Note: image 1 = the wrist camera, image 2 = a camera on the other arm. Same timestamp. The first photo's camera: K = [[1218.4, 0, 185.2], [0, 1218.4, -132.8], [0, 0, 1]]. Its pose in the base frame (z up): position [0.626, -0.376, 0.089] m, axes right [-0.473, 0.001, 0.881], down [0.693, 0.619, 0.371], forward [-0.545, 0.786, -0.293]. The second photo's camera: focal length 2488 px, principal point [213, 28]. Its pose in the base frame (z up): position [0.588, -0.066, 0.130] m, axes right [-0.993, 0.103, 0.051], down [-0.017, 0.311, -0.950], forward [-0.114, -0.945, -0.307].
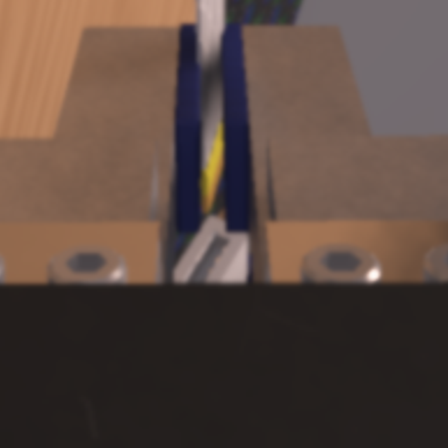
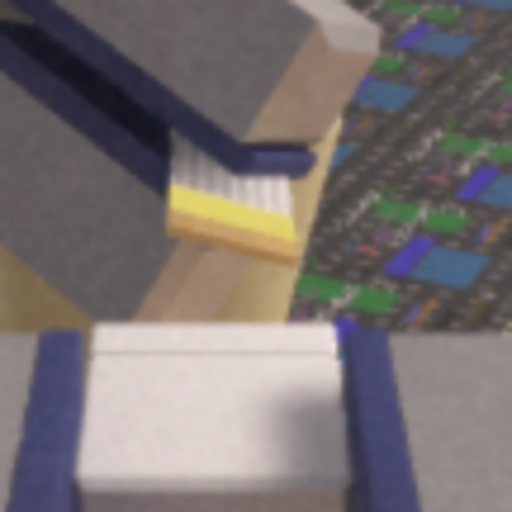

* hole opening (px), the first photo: [203, 266]
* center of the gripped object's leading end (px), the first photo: [214, 181]
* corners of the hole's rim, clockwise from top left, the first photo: [215, 232], [228, 239], [189, 301], [176, 294]
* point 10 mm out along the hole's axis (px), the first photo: [202, 229]
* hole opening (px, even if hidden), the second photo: [213, 372]
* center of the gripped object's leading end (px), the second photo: [232, 246]
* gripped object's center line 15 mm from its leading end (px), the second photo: [230, 186]
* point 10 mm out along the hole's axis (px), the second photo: [213, 317]
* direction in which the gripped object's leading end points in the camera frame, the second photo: [0.00, 0.22, -0.98]
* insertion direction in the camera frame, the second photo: [0.00, 0.23, -0.97]
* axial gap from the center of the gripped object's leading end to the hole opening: 21 mm
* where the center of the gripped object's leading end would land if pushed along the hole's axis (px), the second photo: [234, 354]
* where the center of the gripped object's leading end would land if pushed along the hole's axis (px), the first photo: [215, 262]
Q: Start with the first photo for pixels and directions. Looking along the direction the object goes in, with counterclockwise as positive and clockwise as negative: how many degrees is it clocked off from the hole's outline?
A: 16°
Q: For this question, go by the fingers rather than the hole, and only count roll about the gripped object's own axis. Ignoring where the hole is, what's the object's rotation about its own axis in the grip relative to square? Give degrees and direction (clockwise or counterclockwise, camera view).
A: 15° clockwise
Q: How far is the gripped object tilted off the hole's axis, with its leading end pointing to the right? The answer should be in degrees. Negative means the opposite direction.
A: +1
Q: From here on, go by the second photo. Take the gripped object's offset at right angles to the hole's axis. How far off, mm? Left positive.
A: -1 mm
